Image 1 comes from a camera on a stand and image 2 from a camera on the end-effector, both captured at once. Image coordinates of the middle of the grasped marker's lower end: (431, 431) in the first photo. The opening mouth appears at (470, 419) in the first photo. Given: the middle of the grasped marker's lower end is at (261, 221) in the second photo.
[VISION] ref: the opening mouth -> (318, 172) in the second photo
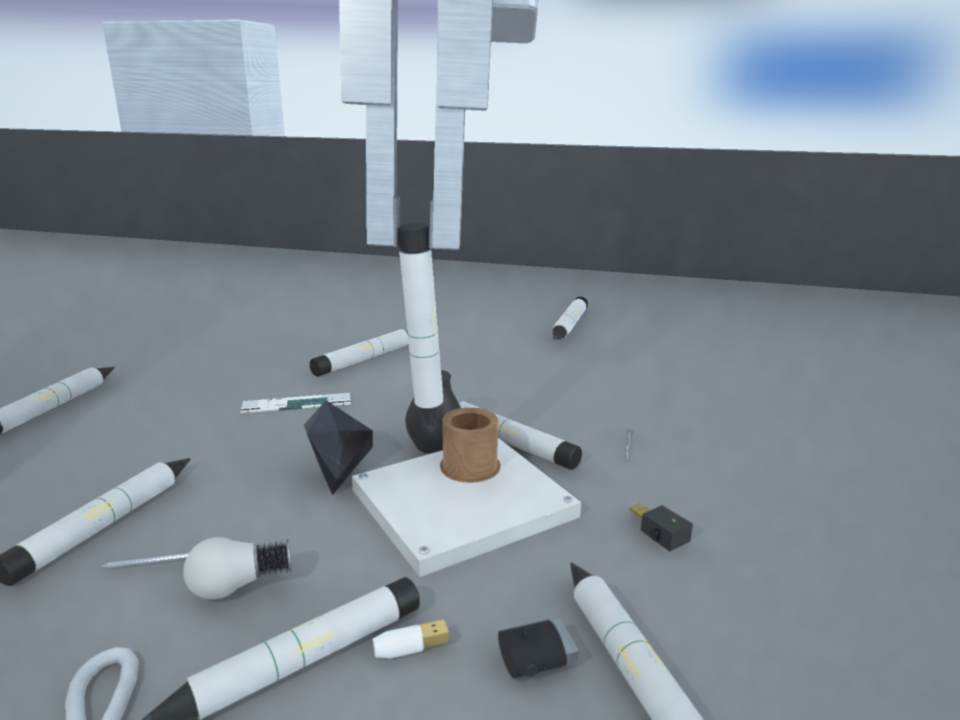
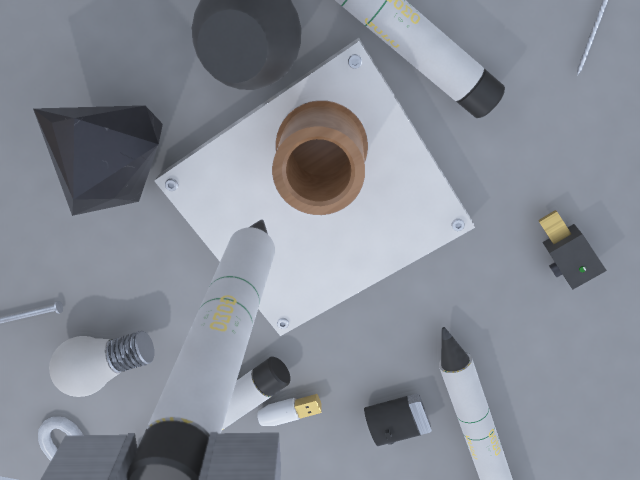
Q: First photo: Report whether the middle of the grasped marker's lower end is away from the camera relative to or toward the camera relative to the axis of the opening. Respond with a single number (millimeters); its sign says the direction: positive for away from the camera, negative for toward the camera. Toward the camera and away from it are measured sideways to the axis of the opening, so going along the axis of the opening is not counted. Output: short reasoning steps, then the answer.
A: The first photo: leading end at (431, 431), opening at (470, 419)
The second photo: leading end at (261, 221), opening at (318, 172)
Let g be the gap along the axis, d the offset away from the first photo's camera, and s the offset to the right in the first photo
s ≈ -23.3 mm
In the first photo it looks -7.0 mm out along the axis: 0.89 g + 0.45 d + 0.01 s = -7.0
In the second photo it looks 21.1 mm out along the axis: 0.32 g - 0.92 d - 0.2 s = 21.1
Solving: g = 1.2 mm, d = -17.4 mm
Answer: -17.4
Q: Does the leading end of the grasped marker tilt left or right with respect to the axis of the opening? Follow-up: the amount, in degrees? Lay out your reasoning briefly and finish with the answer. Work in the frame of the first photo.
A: Leading end at (431, 431)
50 mm back along its center line: (424, 355)
If it were straight, that would be at (430, 352)
The difference has a component of 5.2 px left
At about 1.79 px/mm, that's 5.2 / 1.79 = 2.9 mm
Its rear end leans asin(2.9 / 50) = 3° that way, so its leading end points right
Answer: right, 3°
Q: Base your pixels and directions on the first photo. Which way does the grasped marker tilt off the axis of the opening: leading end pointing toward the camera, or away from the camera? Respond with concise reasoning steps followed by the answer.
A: If it were straight, the grasped marker would be seen about 62° from end-on
It's seen about 59° from end-on
Its rear end leans 62 - 59 = 3° toward the camera, so its leading end points away from the camera
Answer: away
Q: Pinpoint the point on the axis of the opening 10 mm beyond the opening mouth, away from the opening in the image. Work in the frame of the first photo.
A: (470, 404)
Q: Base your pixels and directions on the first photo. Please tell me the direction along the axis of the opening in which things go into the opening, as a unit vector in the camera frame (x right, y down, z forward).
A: [-0.01, 0.93, 0.37]
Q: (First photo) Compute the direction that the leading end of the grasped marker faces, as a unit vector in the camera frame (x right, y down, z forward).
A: [0.05, 0.90, 0.44]
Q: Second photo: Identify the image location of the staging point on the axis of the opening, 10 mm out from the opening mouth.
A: (317, 181)
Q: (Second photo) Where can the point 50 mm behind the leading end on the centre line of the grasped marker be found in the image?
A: (234, 294)
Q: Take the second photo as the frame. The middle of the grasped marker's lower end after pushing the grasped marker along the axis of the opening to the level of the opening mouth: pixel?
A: (262, 220)
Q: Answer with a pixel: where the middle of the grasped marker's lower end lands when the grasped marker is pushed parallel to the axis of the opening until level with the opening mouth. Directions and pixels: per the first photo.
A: (431, 433)
